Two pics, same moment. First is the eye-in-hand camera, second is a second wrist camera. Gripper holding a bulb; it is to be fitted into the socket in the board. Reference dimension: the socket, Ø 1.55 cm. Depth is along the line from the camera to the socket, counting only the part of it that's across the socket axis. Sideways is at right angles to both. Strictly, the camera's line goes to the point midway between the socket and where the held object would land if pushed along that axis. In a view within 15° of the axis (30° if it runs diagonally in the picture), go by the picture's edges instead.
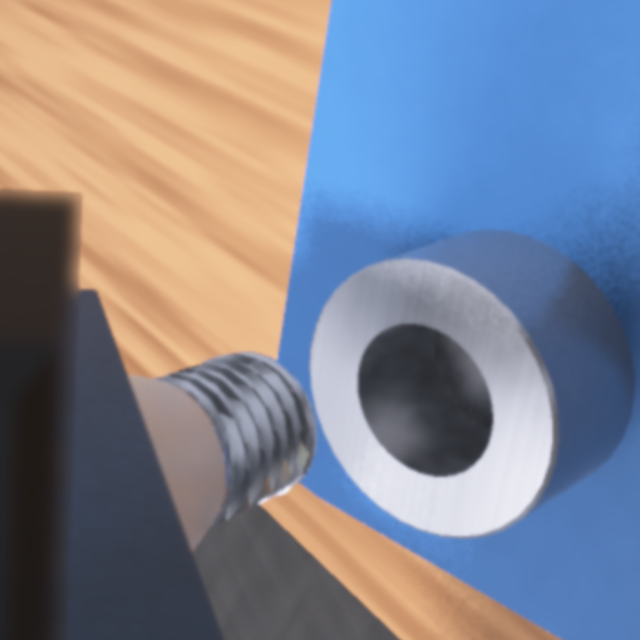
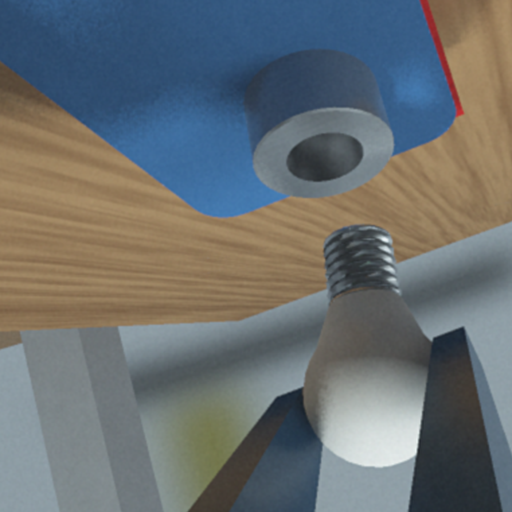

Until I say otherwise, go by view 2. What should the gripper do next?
Tilt the bulb's back end 5 degrees to the right, pivoting on its leading end. Move the bulb 2.3 mm to the left and 6.9 mm toward the viewer. Then guide it straight in.
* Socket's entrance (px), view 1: (422, 400)
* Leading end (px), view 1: (259, 421)
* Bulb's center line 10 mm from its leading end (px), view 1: (191, 447)
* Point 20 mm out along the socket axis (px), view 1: (292, 463)
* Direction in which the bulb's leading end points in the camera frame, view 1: [0.70, -0.12, 0.71]
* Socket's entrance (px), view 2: (325, 158)
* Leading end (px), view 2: (357, 241)
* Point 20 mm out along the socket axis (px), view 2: (345, 245)
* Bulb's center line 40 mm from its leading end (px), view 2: (384, 450)
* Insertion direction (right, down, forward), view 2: [-0.24, -0.86, 0.45]
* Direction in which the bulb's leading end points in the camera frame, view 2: [-0.14, -0.87, 0.47]
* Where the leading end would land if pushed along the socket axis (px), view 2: (341, 175)
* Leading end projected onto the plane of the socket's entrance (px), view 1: (361, 375)

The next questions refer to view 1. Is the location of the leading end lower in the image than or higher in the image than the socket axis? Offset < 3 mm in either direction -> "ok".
Higher

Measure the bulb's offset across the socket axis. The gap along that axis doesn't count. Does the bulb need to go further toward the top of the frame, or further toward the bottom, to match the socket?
Further toward the bottom
